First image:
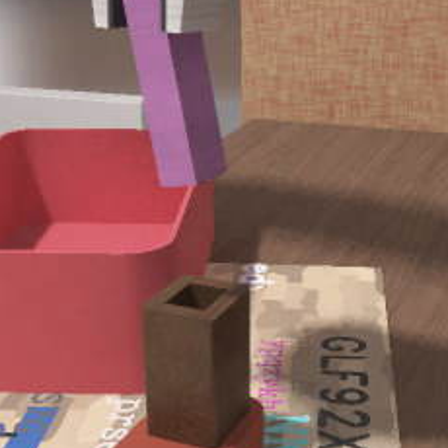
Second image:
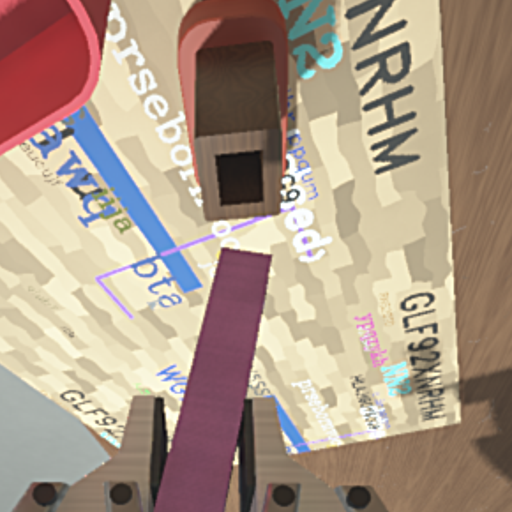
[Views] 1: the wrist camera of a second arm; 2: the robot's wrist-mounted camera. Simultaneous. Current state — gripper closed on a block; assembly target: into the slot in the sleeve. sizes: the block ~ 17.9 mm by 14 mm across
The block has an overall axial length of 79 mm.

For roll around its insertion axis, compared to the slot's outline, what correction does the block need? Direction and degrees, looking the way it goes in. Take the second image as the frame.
Counterclockwise 7°
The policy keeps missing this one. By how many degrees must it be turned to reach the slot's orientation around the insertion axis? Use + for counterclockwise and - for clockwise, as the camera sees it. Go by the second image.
7°
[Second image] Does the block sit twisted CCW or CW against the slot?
It sits twisted 7° CW.
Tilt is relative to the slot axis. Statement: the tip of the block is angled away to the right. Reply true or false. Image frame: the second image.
true
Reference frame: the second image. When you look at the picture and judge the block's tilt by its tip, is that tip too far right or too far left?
The tip is too far right.
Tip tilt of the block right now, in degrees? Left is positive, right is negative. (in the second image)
-11°
